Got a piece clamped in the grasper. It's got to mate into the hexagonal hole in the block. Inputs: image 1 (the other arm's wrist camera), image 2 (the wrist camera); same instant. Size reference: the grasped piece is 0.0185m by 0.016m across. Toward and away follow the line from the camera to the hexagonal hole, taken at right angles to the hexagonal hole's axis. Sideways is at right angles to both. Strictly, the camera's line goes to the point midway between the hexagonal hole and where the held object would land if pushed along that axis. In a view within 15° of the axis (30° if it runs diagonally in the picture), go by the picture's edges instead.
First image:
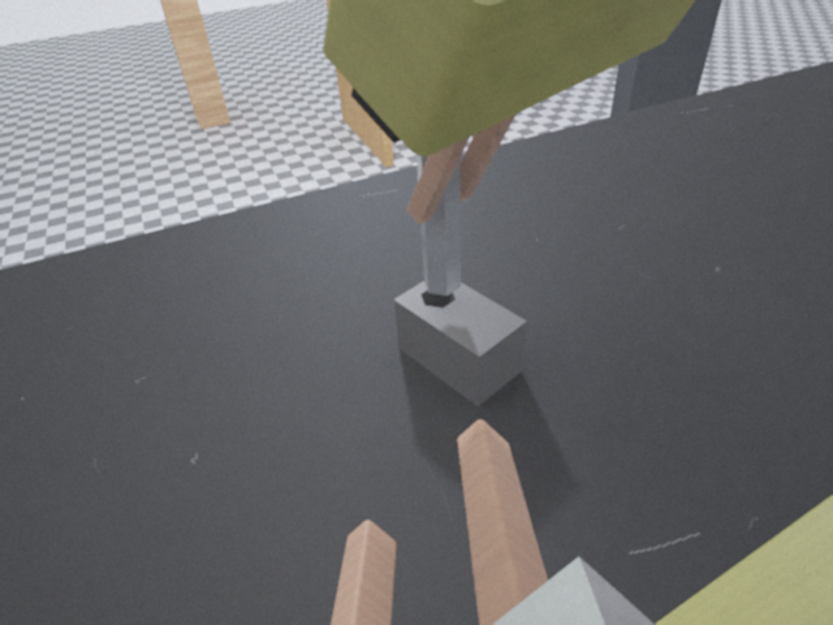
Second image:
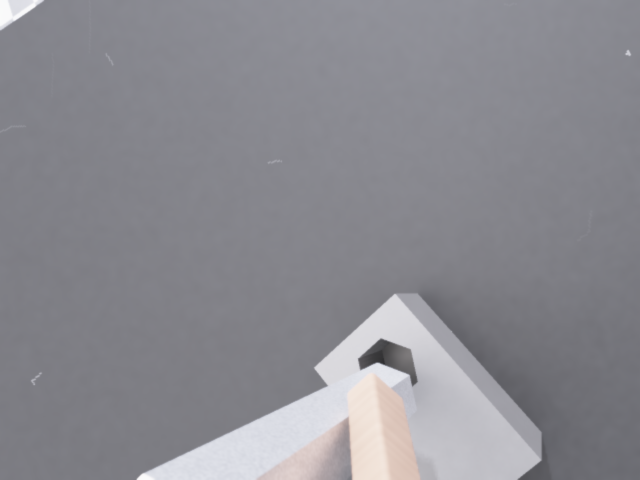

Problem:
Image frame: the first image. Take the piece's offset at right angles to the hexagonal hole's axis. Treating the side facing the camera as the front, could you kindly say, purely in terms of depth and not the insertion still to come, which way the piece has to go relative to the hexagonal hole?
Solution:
Toward the back
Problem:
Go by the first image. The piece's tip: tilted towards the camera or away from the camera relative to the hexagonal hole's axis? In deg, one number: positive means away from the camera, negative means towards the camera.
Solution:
+1
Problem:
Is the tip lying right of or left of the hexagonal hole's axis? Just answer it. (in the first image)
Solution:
right
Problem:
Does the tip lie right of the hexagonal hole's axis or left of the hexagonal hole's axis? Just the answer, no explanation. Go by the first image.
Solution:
right
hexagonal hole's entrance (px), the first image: (438, 296)
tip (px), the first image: (442, 283)
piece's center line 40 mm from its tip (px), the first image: (439, 213)
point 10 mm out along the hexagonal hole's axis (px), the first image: (437, 281)
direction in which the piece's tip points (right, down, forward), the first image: [0.06, 0.75, 0.66]
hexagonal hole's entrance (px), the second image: (387, 370)
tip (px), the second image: (384, 397)
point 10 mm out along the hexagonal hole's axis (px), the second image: (378, 374)
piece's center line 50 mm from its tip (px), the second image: (322, 441)
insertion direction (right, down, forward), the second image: [0.33, 0.08, 0.94]
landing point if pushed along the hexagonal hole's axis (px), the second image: (394, 390)
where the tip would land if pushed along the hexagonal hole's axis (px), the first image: (442, 303)
